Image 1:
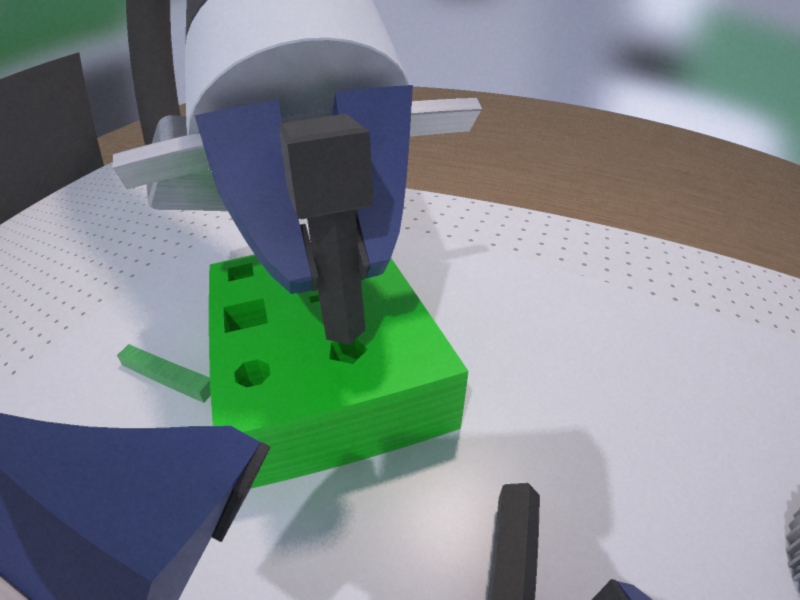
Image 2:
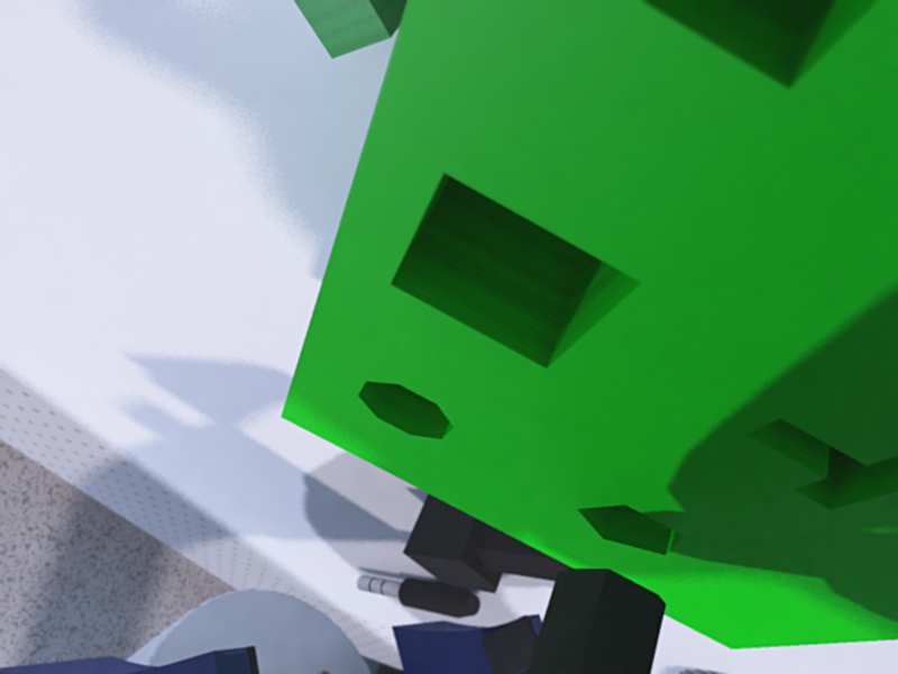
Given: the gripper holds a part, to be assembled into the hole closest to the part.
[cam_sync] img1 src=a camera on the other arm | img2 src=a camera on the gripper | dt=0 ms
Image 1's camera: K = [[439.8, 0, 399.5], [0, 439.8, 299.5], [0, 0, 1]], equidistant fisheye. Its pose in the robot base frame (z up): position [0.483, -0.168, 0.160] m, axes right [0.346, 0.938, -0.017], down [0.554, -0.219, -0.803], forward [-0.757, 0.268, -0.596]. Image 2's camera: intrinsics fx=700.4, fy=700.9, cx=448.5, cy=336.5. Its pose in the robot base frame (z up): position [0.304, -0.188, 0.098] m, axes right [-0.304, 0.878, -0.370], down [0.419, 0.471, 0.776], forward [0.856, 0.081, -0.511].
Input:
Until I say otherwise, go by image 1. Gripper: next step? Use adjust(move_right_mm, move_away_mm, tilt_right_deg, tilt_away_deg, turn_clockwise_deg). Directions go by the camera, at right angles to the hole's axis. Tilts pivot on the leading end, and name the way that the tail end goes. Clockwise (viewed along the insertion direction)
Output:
adjust(0.1, 0.1, 0, 0, 0)
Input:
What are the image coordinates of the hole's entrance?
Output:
(347, 350)
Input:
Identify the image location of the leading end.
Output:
(344, 333)
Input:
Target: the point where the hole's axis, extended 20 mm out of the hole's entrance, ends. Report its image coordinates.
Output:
(340, 299)
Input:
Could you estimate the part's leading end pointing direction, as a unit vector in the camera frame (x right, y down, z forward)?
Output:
[0.02, 0.80, 0.60]
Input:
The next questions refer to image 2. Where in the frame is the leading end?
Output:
(614, 586)
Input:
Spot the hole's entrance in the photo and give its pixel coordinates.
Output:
(630, 529)
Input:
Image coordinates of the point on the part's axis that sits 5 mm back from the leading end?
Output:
(602, 628)
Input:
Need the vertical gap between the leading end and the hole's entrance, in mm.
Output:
7.3
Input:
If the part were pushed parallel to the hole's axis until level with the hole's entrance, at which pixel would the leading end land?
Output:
(628, 529)
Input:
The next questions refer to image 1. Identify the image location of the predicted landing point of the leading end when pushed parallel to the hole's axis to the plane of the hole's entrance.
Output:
(346, 350)
